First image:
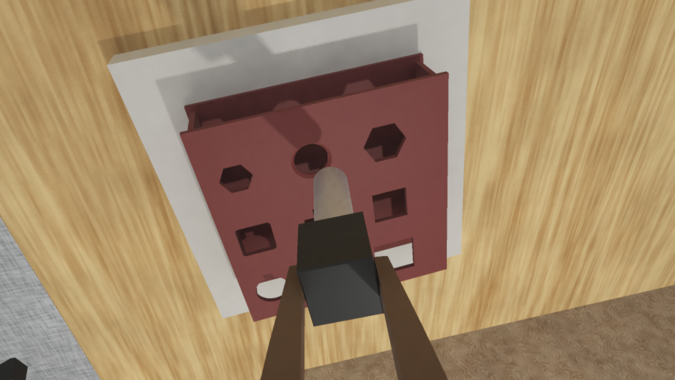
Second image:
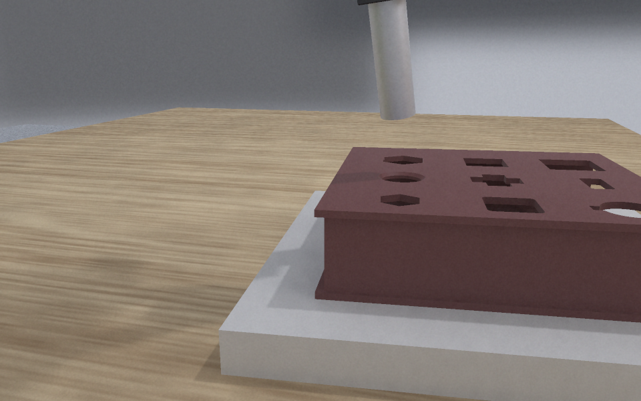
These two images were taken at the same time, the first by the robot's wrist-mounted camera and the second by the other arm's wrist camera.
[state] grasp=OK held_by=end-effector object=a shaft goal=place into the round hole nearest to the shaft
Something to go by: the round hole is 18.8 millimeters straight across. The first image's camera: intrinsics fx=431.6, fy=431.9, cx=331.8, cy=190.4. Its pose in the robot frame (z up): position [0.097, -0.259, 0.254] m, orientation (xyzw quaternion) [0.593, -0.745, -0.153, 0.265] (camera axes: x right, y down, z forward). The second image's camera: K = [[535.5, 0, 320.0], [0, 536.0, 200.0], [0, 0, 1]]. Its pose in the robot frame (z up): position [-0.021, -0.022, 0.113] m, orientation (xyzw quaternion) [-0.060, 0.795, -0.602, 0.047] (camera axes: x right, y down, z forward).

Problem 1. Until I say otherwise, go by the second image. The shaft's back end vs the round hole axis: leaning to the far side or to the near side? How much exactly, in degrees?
Near side, 8°
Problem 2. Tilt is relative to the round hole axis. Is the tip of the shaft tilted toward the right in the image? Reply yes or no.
yes
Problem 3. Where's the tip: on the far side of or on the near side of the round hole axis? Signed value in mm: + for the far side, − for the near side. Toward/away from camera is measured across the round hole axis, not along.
5
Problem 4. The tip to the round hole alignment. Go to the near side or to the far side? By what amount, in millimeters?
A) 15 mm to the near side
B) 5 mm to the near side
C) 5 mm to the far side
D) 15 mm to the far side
B
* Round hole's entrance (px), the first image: (311, 160)
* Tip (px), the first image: (330, 182)
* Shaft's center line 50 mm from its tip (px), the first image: (336, 241)
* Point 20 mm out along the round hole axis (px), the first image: (318, 180)
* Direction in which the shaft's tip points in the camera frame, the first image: [-0.05, -0.46, 0.88]
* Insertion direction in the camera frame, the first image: [-0.21, -0.54, 0.81]
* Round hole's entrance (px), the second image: (401, 176)
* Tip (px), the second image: (398, 115)
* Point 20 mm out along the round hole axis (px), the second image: (403, 134)
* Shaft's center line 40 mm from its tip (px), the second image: (389, 26)
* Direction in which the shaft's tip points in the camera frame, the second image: [0.15, 0.91, 0.38]
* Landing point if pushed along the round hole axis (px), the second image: (395, 174)
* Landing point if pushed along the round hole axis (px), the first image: (319, 154)
